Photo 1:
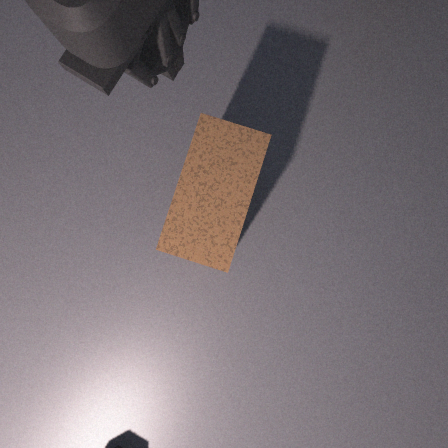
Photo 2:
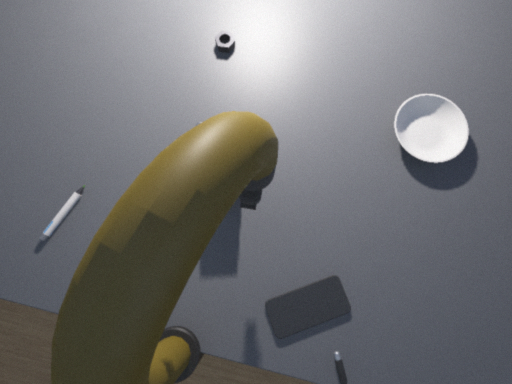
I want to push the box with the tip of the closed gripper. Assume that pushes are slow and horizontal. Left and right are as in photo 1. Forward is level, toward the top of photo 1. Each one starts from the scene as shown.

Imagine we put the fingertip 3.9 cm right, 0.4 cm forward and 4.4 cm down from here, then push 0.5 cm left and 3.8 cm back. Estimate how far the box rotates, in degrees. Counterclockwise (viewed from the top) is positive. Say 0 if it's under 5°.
0

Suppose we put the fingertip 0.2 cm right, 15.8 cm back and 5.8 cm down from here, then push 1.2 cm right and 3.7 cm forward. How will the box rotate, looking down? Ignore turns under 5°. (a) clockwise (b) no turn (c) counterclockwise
b

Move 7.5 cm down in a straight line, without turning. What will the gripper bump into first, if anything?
Nothing

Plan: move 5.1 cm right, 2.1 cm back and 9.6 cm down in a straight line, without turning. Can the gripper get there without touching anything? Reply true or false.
false

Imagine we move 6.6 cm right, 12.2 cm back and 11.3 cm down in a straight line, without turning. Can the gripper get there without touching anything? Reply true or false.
false

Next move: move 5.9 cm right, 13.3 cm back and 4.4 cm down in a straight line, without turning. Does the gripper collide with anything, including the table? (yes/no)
yes
